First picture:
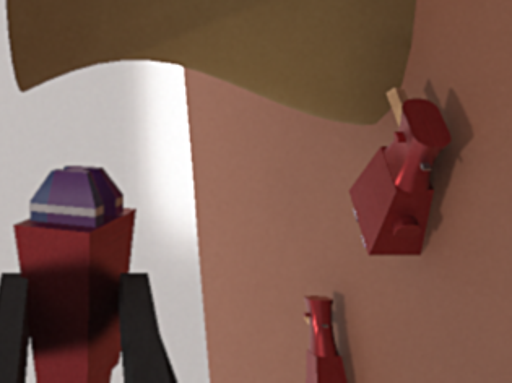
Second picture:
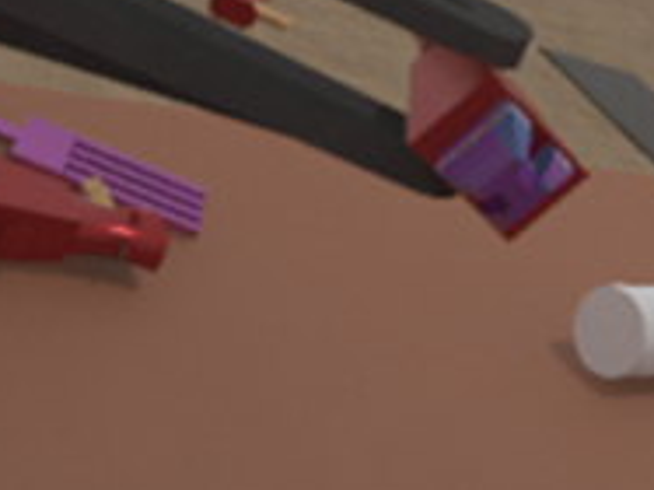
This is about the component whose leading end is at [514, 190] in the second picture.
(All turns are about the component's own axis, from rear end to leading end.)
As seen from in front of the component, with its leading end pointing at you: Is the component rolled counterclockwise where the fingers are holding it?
no

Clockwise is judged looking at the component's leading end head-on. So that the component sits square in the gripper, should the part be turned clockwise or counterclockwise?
counterclockwise

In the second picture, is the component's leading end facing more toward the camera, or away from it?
toward

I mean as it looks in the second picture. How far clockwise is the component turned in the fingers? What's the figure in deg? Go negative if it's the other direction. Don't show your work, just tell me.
26

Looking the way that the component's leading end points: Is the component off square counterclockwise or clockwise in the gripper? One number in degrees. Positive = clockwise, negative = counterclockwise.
-26
